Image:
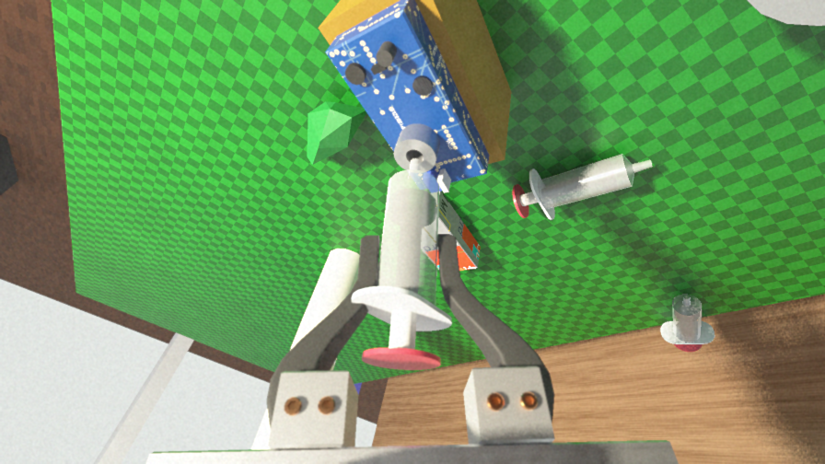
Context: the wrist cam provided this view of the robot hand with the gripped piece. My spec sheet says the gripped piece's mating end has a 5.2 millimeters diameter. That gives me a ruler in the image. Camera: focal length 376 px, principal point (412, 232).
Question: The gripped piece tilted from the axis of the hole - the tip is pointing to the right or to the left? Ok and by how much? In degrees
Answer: 10° left
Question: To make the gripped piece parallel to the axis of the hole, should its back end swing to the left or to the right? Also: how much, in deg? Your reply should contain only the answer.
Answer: 10° left
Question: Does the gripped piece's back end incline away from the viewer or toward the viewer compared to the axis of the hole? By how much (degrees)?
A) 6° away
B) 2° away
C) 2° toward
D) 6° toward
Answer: A
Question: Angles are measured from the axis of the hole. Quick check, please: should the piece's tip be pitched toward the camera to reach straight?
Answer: No
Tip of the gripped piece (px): (415, 161)
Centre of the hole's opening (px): (414, 156)
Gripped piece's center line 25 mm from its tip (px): (412, 213)
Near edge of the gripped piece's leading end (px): (416, 158)
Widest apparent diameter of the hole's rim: 18 px
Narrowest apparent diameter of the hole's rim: 14 px
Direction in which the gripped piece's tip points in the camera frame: [0.06, -0.86, 0.50]
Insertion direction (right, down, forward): [0.21, -0.77, 0.60]
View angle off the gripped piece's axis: 49°
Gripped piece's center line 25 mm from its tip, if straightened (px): (401, 207)
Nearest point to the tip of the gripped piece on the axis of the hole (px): (413, 160)
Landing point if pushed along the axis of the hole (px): (417, 158)
